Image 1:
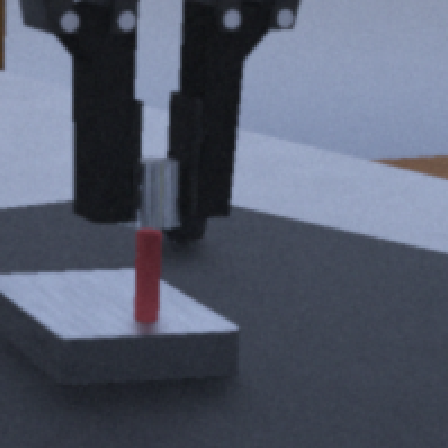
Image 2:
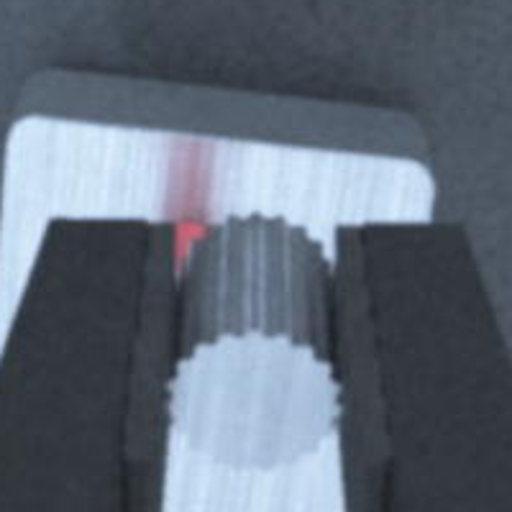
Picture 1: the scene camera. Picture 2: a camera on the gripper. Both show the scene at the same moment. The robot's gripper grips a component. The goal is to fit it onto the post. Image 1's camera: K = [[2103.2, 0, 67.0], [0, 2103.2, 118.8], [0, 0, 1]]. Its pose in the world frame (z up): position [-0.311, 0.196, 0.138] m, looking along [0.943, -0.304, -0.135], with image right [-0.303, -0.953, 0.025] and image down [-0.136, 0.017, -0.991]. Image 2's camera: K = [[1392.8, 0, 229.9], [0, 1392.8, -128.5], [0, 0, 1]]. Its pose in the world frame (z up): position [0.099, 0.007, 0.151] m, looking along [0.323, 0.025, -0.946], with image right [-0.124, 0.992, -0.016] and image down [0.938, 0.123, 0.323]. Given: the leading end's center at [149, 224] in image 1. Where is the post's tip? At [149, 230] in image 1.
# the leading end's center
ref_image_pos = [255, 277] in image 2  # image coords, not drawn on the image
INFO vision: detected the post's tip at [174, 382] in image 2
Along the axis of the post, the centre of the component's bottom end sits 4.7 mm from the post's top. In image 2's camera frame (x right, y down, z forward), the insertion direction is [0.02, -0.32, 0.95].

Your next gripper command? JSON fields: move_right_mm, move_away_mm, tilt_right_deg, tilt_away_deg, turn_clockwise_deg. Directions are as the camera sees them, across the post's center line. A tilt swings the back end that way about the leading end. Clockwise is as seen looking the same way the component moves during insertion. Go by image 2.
{"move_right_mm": -7.3, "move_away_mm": 16.0, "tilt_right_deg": 0, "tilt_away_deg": -2, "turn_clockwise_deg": 0}
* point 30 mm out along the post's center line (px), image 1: [152, 115]
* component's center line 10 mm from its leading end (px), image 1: [150, 185]
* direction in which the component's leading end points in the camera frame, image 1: [-0.02, 1.00, 0.09]
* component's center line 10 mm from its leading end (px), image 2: [254, 351]
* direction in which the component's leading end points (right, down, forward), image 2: [0.03, -0.36, 0.93]
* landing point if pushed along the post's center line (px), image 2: [255, 247]
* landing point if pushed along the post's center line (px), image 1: [149, 243]
